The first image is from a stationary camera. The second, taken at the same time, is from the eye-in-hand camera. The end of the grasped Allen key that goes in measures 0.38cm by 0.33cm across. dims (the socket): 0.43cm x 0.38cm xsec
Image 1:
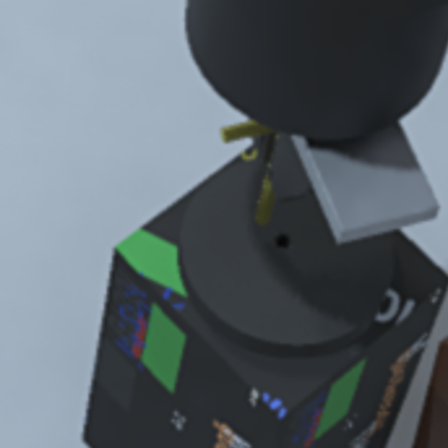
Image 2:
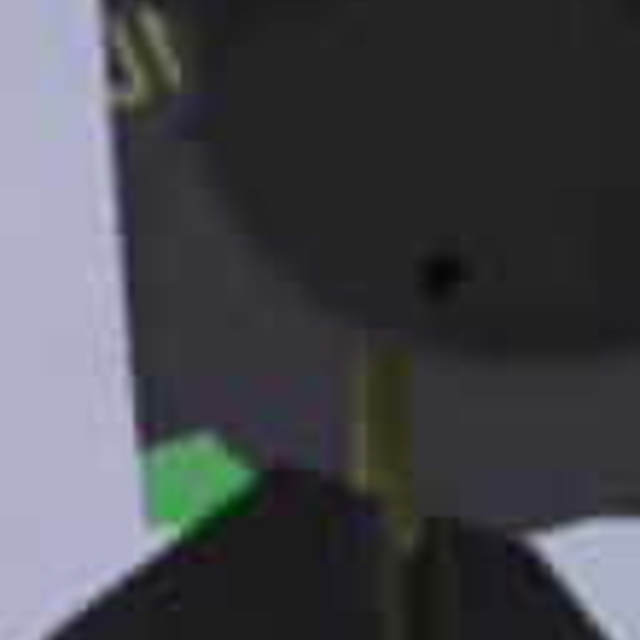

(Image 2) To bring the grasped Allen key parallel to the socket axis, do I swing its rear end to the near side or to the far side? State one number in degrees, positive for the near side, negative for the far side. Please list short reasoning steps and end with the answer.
Leading end at (379, 353)
10 mm back along its center line: (381, 424)
If it were straight, that would be at (381, 424)
The difference has a component of 0.0 px to the near side
At about 11.0 px/mm, that's 0.0 / 11.0 = 0.0 mm
Its rear end leans asin(0.0 / 10) = 0° that way
=> 0

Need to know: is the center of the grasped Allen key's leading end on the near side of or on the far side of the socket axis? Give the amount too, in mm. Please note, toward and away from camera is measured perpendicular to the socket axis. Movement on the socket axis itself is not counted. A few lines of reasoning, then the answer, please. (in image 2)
Image 2: leading end at (379, 353), socket at (445, 278)
Image 1: leading end at (262, 219), socket at (283, 240)
Let g be the gap along the axis, d the offset away from image 2's camera, and s the offset to the right in image 2
s ≈ -5.6 mm
In image 2 it looks 5.5 mm out along the axis: 0.5 g + 0.86 d + 0.03 s = 5.5
In image 1 it looks 3.5 mm out along the axis: 0.51 g - 0.74 d - 0.44 s = 3.5
Solving: g = 6.3 mm, d = 2.9 mm
=> Far side, 2.9 mm

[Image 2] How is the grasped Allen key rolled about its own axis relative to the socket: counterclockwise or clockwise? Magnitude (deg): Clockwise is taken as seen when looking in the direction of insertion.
Can't tell exactly from this view: somewhere between 48° clockwise and 14° clockwise. I'd look again from closer, or from another side.

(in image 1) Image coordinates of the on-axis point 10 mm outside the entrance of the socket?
(288, 220)

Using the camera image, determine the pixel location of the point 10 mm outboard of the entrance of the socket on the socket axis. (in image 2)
(450, 343)

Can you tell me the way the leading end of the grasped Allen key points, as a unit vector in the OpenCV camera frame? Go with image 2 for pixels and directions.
[-0.03, -0.37, 0.93]

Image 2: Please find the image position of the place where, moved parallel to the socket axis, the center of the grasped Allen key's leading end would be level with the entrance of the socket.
(378, 312)

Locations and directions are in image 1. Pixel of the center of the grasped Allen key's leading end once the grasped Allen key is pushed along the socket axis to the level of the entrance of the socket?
(258, 232)

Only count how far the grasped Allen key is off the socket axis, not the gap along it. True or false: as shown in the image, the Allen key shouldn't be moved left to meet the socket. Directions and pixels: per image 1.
True

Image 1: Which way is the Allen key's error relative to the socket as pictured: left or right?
Left
